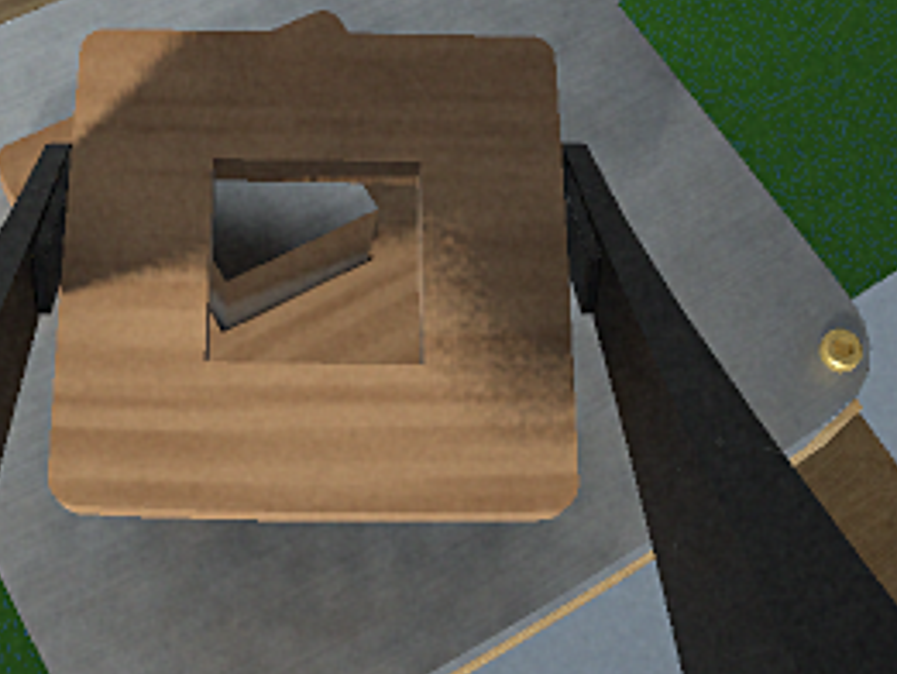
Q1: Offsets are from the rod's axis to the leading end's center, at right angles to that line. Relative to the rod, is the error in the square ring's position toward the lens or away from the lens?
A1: Toward the lens

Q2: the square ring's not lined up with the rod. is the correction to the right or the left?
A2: to the left

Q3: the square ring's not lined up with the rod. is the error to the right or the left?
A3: to the right

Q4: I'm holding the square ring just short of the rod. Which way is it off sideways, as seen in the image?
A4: Right.

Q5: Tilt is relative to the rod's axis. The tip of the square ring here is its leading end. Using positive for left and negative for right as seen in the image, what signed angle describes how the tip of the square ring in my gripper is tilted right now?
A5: -2°

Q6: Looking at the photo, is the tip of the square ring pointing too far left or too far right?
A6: It's pointing too far right.

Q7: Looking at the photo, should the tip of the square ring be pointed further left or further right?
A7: It should be pointed further left.

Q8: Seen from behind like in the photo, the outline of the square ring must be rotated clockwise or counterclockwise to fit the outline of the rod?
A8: counterclockwise

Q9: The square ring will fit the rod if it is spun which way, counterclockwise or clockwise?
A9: counterclockwise

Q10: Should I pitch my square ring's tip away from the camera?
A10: No.

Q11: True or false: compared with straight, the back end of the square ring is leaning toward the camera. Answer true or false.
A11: true
